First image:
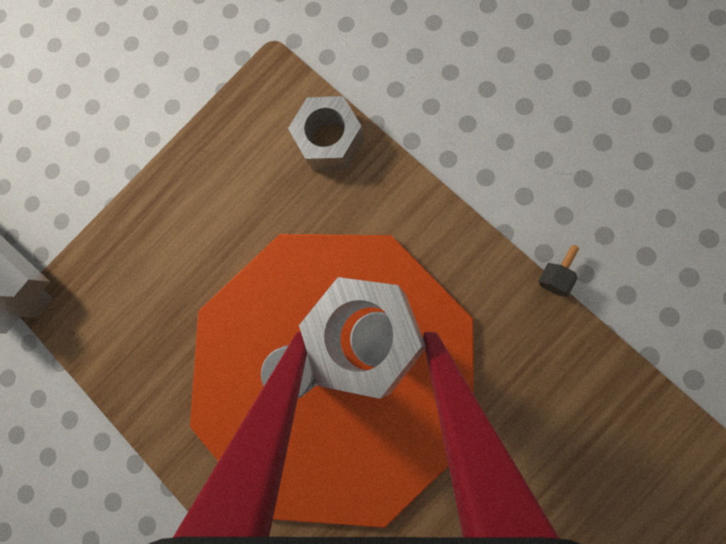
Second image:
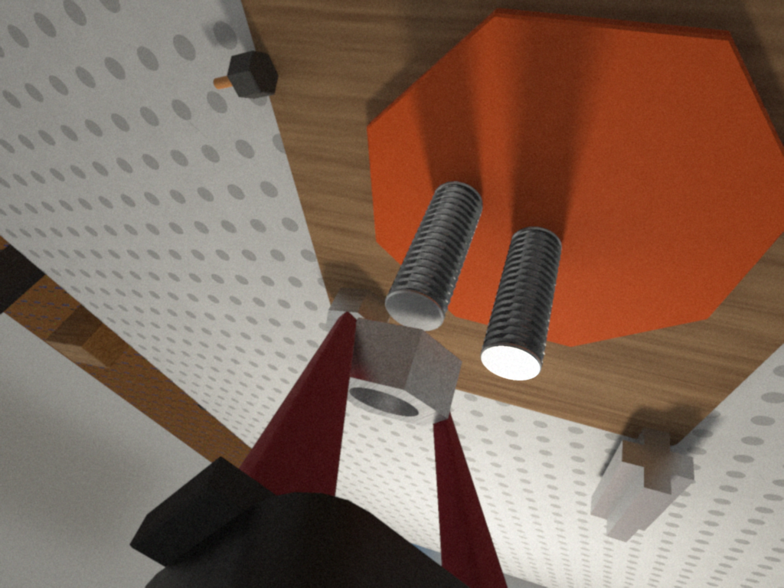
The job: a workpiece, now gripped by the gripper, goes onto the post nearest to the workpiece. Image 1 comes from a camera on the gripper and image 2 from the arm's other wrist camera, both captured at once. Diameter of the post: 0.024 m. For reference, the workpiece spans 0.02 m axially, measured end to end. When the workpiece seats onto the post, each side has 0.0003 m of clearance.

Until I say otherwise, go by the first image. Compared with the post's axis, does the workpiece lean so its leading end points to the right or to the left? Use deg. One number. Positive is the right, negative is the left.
8
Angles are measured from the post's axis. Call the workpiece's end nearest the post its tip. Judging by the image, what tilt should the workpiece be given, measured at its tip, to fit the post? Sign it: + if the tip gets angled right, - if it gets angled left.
-8°
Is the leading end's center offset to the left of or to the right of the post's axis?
left
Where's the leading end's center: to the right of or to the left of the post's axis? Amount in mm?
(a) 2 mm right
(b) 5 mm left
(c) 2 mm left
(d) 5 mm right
c
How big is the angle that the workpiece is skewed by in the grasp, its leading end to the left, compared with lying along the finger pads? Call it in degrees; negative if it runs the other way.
-13
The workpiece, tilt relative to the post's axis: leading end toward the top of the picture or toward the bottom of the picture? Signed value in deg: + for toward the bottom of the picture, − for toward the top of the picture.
6
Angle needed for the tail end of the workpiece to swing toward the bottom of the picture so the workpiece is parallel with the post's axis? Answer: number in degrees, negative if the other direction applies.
6
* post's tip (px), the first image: (376, 339)
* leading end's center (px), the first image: (370, 338)
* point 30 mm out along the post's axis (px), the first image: (371, 343)
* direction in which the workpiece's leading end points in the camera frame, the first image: [0.22, 0.21, 0.95]
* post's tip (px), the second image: (413, 312)
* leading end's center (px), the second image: (401, 348)
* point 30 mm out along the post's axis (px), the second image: (385, 381)
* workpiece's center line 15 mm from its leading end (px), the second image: (388, 387)
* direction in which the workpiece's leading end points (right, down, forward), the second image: [0.30, -0.84, 0.46]
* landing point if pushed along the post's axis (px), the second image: (414, 315)
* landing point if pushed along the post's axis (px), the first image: (373, 336)
